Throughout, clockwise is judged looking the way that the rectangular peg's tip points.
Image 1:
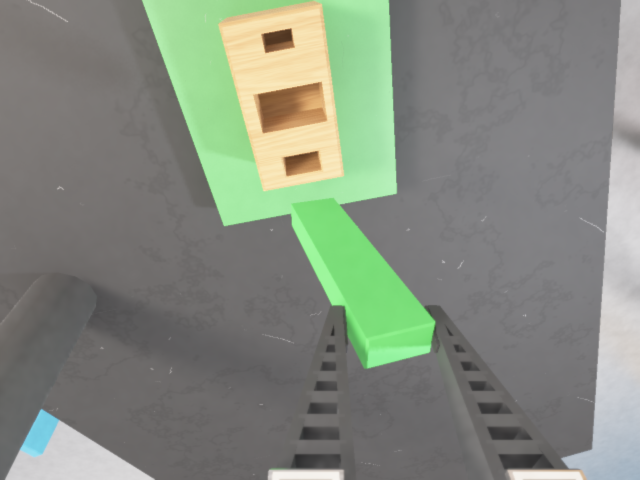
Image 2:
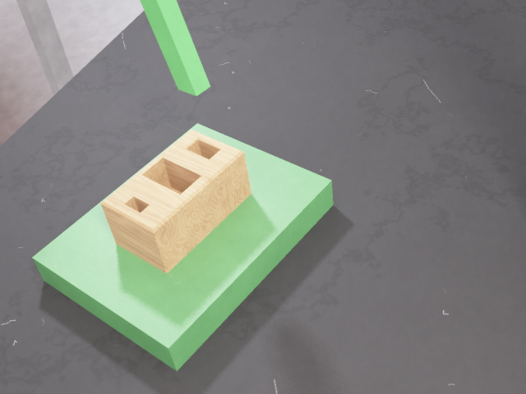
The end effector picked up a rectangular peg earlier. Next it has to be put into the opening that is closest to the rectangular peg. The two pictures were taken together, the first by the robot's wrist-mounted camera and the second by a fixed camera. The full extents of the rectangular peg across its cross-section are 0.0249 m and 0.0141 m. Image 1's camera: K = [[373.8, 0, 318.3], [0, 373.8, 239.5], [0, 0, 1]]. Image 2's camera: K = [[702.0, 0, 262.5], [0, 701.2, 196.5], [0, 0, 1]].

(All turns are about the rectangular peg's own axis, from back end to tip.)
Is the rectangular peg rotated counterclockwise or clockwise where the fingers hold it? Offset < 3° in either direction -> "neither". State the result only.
neither

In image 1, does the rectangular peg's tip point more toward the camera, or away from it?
Away
